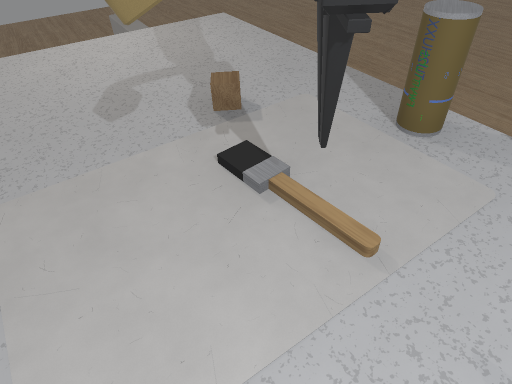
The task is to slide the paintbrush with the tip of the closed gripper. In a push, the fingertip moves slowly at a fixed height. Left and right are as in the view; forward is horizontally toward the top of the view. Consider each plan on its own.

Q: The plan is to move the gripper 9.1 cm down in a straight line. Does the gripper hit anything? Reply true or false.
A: true

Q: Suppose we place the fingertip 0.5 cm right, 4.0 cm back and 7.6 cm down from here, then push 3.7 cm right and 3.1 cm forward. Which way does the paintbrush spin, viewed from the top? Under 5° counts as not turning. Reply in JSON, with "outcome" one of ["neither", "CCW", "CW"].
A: {"outcome": "CCW"}

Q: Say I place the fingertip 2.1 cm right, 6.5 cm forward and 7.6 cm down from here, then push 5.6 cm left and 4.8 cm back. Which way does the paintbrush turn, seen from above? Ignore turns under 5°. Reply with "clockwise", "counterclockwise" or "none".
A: clockwise

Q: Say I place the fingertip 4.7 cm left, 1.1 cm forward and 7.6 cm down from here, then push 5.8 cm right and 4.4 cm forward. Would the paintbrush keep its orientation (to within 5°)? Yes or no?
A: No

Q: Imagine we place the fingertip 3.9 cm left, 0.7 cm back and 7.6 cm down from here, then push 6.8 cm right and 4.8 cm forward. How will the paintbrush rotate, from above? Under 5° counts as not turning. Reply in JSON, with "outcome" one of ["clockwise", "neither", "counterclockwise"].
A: {"outcome": "counterclockwise"}

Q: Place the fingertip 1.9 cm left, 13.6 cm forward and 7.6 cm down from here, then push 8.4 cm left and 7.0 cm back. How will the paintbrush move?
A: It slides, and turns counterclockwise by about 35° (seen from above).

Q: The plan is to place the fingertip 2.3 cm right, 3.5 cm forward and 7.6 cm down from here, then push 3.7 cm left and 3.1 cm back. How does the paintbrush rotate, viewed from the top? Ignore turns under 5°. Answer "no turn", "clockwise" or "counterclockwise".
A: clockwise

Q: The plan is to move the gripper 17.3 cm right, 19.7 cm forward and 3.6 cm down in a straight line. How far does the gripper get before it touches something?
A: About 17.7 cm

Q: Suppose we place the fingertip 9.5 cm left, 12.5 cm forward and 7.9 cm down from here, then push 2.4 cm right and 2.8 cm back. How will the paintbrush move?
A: It slides along with almost no turn.

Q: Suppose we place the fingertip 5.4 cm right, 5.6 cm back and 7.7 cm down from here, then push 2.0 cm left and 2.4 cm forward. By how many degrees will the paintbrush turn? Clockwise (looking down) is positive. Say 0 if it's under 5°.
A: 0

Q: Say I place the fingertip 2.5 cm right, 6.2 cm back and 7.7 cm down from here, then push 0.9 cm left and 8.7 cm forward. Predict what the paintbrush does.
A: It slides, and turns counterclockwise by about 20° (seen from above).

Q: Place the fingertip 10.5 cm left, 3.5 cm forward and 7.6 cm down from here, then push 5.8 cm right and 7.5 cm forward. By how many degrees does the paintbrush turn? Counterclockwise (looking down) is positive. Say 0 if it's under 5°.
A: -27

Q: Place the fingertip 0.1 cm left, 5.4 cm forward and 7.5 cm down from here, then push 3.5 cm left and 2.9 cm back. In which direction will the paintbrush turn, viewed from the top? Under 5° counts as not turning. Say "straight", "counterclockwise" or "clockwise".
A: clockwise

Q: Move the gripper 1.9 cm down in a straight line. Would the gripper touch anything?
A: No
